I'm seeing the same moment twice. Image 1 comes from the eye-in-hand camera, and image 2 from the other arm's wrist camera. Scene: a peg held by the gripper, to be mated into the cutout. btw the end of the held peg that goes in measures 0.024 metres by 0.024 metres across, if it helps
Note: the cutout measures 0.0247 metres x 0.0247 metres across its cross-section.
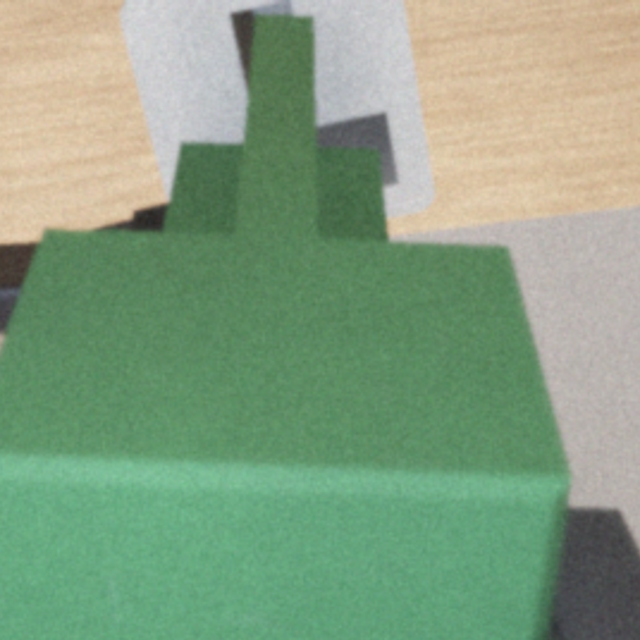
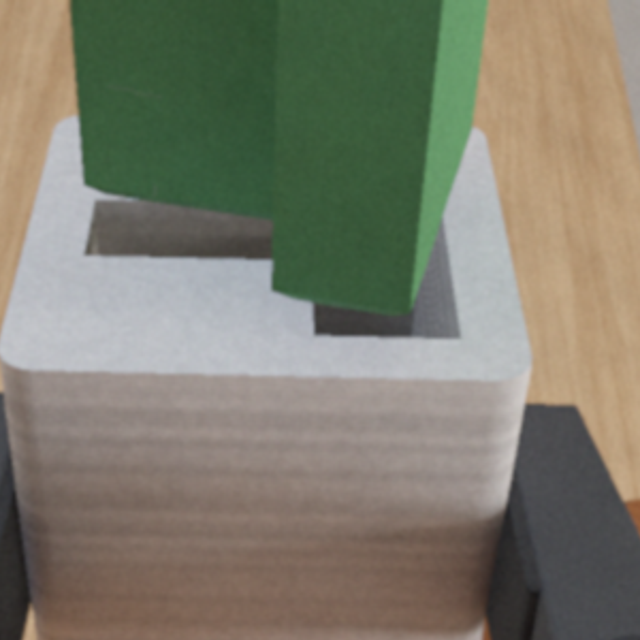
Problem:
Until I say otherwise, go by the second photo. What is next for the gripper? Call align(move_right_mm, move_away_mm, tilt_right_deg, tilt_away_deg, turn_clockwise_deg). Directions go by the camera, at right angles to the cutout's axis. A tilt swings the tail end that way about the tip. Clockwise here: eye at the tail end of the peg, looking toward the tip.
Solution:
align(0.0, 0.1, 0, 0, -14)
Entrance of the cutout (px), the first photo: [281, 108]
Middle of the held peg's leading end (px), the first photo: [281, 114]
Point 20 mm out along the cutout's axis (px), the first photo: [280, 165]
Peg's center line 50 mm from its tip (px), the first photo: [274, 283]
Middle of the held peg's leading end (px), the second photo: [267, 202]
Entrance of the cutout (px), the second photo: [267, 230]
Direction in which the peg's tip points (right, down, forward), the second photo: [-0.01, 0.74, 0.68]
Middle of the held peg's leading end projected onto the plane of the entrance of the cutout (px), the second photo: [267, 231]
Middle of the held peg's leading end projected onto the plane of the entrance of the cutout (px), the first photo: [281, 108]
